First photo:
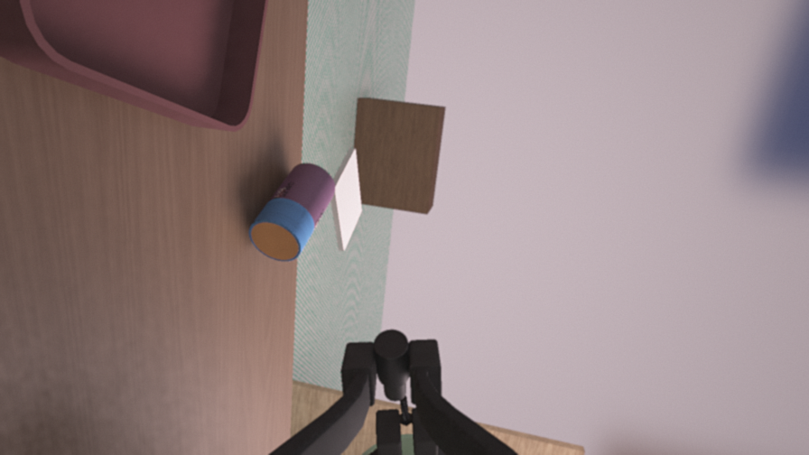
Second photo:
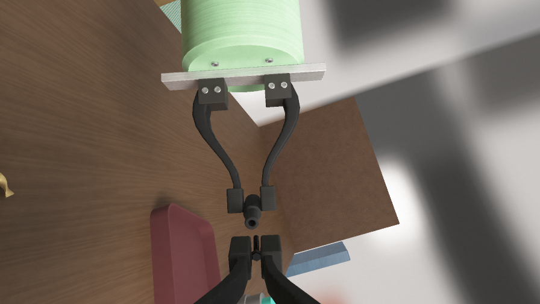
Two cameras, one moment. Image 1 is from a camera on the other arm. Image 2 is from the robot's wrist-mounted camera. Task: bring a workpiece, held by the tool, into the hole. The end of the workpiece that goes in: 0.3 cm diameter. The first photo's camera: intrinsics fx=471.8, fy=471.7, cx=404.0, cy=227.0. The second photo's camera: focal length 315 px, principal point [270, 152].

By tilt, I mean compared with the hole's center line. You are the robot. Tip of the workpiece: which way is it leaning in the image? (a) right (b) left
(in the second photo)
b
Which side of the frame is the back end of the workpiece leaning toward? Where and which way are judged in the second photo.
Right
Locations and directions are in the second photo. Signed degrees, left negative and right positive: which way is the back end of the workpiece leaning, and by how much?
+1.7°
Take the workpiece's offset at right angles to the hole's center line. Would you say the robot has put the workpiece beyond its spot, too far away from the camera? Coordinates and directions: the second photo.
Yes
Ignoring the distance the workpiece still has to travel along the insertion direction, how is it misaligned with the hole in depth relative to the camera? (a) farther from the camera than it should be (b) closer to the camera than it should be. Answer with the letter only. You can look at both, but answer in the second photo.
a
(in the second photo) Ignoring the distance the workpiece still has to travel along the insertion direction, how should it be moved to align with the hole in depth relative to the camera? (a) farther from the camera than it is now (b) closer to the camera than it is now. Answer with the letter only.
b
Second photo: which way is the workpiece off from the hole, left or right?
right
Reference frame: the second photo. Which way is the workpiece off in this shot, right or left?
It's off to the right.
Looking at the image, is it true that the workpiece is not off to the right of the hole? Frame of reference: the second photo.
No
